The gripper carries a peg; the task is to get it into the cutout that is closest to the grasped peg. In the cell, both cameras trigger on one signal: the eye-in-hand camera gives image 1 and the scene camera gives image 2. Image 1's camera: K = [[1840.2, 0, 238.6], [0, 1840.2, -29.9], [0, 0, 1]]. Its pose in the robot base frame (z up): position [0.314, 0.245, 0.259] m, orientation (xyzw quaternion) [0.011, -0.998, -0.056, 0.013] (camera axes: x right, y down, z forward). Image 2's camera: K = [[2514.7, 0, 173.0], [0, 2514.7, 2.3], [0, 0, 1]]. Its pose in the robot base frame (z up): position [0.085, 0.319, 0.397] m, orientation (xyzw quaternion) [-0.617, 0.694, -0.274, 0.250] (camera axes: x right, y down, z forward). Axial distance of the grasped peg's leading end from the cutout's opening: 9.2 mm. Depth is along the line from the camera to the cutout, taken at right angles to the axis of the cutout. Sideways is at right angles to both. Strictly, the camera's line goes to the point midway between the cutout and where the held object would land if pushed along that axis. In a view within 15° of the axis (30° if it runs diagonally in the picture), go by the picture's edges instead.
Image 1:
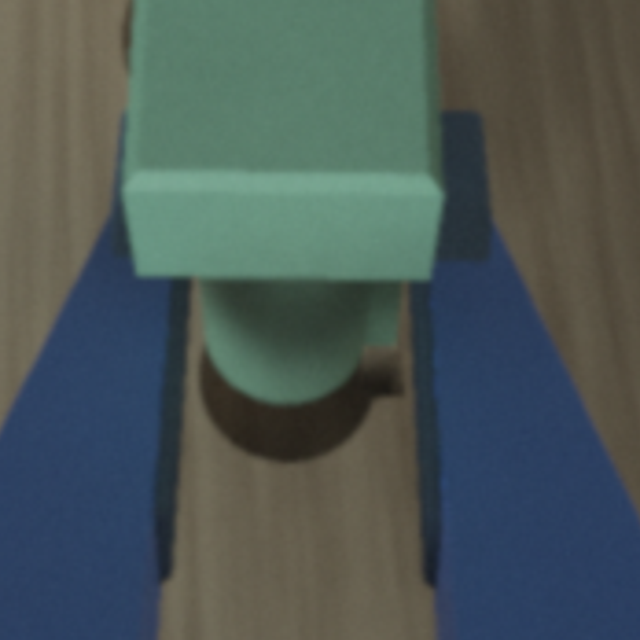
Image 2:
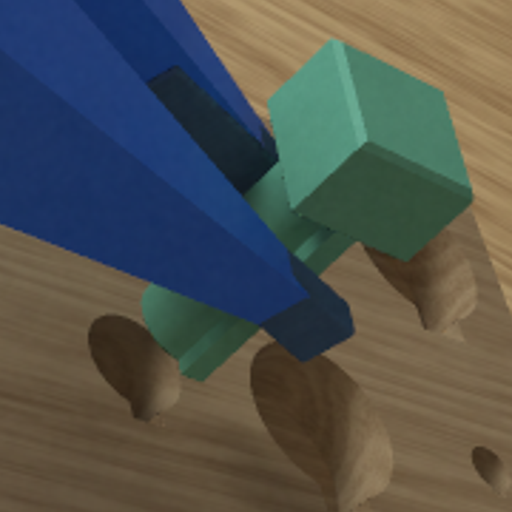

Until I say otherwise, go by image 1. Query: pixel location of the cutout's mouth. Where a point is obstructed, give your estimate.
x=287, y=374
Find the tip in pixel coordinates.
x=286, y=327
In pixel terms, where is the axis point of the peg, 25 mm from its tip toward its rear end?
x=285, y=212
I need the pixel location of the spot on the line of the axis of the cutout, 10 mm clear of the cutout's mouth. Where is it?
x=287, y=336
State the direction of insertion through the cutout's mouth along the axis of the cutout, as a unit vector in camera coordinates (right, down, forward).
[0.02, 0.54, 0.84]
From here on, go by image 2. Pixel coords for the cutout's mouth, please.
x=134, y=362
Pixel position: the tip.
x=178, y=329
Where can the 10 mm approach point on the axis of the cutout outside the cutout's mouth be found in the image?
x=175, y=323
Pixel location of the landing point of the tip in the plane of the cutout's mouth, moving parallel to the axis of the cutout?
x=140, y=364
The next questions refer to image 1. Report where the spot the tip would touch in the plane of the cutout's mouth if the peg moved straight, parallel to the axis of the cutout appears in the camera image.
x=286, y=362
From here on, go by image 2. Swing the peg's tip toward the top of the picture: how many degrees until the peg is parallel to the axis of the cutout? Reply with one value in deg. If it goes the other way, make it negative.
0
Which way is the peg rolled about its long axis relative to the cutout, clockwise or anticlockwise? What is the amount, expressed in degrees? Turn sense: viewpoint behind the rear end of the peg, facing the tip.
Clockwise, 5°
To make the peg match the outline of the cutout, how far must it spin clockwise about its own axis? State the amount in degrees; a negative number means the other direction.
-5
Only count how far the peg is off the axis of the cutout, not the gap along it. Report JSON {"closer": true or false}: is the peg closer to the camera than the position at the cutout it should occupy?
{"closer": false}
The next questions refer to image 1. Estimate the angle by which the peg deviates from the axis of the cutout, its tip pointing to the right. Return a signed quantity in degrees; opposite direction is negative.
0
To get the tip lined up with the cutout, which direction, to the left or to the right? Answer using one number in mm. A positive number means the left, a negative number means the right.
0
